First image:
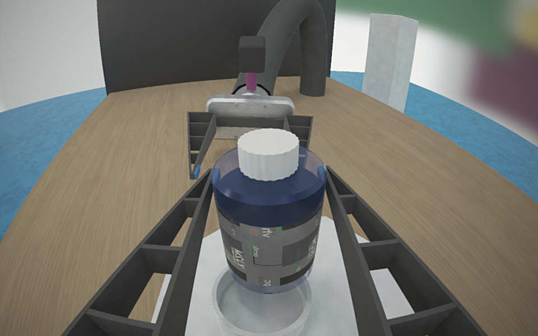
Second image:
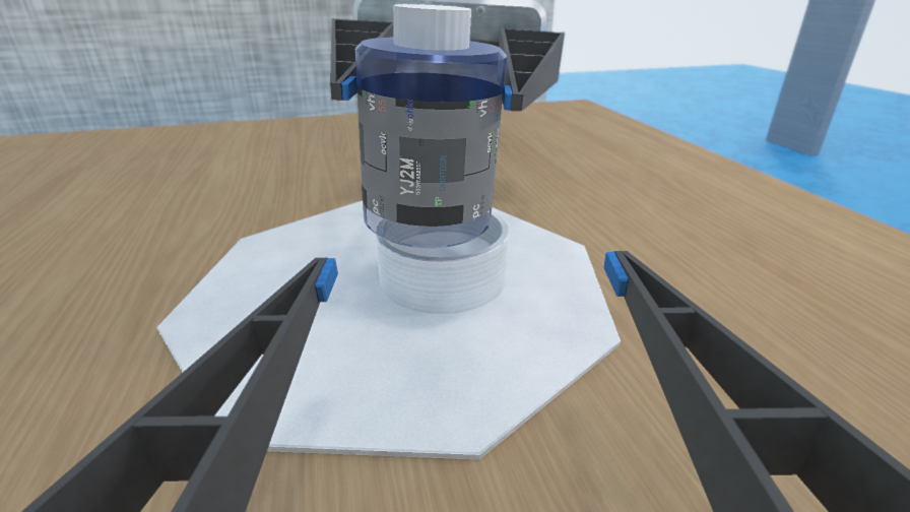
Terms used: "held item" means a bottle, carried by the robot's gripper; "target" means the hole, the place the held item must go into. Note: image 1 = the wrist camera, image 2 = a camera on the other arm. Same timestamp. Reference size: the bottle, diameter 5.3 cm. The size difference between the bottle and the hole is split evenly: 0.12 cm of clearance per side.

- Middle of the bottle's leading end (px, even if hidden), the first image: (270, 259)
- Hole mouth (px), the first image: (261, 292)
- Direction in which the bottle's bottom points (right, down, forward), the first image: [0.03, 0.86, 0.51]
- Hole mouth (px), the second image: (442, 227)
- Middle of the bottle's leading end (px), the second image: (427, 219)
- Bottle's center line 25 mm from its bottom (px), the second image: (428, 162)
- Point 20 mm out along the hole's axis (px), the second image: (441, 186)
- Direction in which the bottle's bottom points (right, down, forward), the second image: [-0.05, 0.87, 0.49]
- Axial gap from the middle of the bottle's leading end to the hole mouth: 12.0 mm
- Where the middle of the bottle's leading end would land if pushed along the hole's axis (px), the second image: (428, 245)
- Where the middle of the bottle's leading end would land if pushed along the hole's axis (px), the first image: (269, 270)
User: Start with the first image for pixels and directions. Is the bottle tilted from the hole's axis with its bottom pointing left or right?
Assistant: Right
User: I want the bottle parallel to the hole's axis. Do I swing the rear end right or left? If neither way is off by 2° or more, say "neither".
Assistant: Right
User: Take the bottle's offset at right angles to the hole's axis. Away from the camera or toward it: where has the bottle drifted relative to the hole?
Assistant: Away from it
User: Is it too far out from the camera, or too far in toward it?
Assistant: Too far out from the camera, 17.4 mm.
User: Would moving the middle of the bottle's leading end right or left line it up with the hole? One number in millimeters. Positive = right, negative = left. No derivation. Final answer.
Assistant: -4.1
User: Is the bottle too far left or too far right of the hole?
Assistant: right
